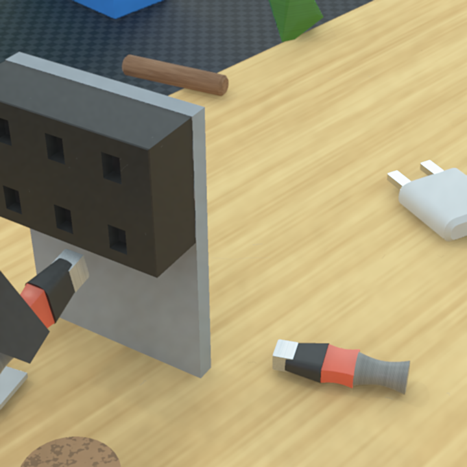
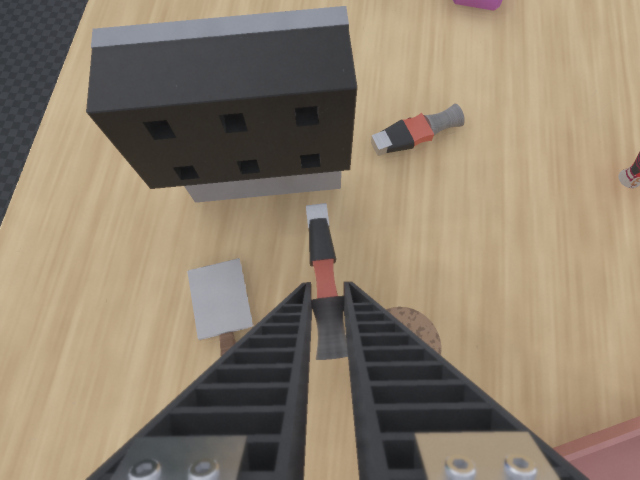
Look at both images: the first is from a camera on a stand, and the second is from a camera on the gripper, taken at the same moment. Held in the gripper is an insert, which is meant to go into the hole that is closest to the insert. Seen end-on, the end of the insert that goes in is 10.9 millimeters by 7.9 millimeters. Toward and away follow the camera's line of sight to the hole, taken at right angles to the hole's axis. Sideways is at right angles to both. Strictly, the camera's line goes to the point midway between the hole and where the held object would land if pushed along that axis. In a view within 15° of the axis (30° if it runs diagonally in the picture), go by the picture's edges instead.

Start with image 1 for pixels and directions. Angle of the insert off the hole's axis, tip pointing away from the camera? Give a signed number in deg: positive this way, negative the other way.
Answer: -7
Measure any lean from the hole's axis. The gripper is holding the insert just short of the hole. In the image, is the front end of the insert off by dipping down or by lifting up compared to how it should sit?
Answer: up
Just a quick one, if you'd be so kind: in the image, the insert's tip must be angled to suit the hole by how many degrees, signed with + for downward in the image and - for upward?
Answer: +8°
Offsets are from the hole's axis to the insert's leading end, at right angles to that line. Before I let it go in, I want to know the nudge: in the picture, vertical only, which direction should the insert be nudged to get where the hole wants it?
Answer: Down
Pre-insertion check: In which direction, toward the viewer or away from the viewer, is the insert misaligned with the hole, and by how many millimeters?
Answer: Toward the viewer, 3.7 mm
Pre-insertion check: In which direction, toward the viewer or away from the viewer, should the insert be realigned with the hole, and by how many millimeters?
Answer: Away from the viewer, 3.7 mm
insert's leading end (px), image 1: (77, 262)
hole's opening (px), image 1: (117, 239)
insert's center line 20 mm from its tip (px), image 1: (43, 300)
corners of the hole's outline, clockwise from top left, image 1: (107, 224), (125, 230), (127, 255), (109, 248)
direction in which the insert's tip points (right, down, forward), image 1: [0.50, -0.64, 0.59]
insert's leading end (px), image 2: (316, 207)
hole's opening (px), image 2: (310, 161)
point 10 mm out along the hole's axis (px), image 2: (312, 182)
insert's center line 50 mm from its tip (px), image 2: (331, 337)
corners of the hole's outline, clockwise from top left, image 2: (300, 155), (320, 153), (320, 166), (301, 168)
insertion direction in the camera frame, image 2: [-0.10, -0.94, 0.34]
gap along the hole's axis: 23.2 mm
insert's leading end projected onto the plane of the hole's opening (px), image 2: (310, 155)
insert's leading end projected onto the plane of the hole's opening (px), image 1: (117, 229)
